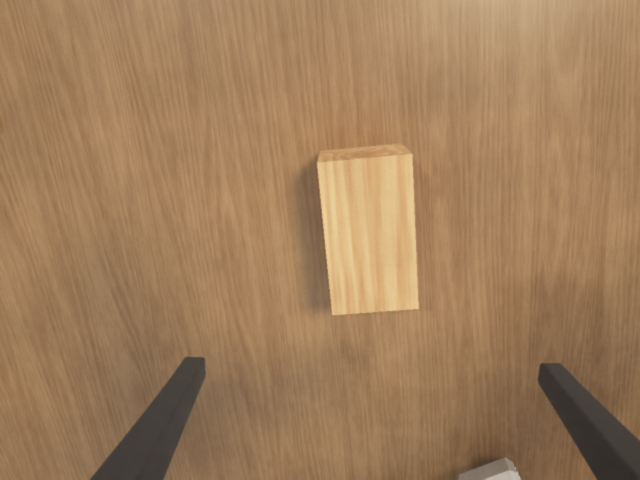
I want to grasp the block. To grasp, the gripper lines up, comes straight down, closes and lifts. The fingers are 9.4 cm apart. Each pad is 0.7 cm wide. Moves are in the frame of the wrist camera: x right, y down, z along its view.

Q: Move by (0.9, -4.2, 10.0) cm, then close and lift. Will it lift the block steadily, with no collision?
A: Yes.

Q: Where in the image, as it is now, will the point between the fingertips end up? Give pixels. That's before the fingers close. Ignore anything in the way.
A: (367, 229)

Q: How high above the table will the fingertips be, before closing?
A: 1.0 cm

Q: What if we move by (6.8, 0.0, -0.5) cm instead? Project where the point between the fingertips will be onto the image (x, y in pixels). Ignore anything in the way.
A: (619, 373)

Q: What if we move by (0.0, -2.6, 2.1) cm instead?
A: (363, 273)

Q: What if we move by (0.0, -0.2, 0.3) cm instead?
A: (368, 358)

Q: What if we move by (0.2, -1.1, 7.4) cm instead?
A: (357, 298)

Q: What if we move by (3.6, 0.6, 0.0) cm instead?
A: (498, 391)

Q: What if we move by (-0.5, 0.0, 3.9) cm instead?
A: (344, 340)

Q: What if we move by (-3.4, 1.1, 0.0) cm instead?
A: (251, 407)

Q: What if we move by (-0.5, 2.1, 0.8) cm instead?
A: (352, 432)
